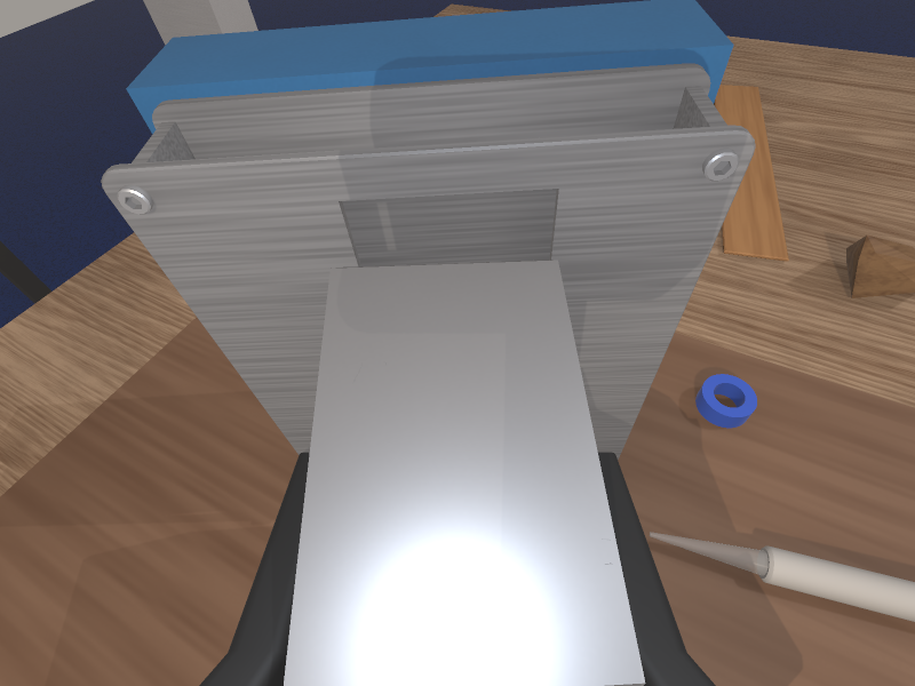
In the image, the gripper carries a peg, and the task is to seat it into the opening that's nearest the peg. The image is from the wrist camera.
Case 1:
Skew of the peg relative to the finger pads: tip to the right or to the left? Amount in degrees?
Left, 3 deg

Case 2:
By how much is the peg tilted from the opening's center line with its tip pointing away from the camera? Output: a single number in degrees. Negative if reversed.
-7

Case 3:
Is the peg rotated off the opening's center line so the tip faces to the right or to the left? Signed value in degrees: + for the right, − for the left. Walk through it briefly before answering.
Tip at (446, 322)
50 mm back along its center line: (458, 585)
If it were straight, that would be at (441, 579)
The difference has a component of 16.9 px to the right
At about 6.55 px/mm, that's 16.9 / 6.55 = 2.6 mm
Its tail end leans asin(2.6 / 50) = 3° that way, so its tip points to the left
Final answer: -3

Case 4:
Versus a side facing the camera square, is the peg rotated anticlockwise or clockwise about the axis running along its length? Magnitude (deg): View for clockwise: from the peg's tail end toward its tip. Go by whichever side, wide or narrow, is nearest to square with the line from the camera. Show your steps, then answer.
Across its tip, its midline runs from (357, 325) to (534, 318)
Square to the camera, that would run from (357, 326) to (534, 318)
So it's rolled about 1° clockwise
Final answer: Clockwise, 1 deg

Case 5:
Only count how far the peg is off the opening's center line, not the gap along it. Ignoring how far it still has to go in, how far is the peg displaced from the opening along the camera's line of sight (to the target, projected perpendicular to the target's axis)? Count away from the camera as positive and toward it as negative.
+5.4 mm

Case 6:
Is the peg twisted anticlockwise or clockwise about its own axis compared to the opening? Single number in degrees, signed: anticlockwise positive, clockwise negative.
-4

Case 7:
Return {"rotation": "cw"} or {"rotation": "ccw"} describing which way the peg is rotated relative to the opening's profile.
{"rotation": "cw"}
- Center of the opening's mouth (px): (455, 275)
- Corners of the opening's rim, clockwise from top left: (338, 201), (559, 188), (543, 331), (380, 338)
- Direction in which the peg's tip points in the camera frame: [-0.05, -0.85, 0.52]
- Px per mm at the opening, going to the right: 4.7

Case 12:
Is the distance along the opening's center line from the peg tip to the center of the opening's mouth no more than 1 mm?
No
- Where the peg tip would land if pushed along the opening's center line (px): (447, 292)
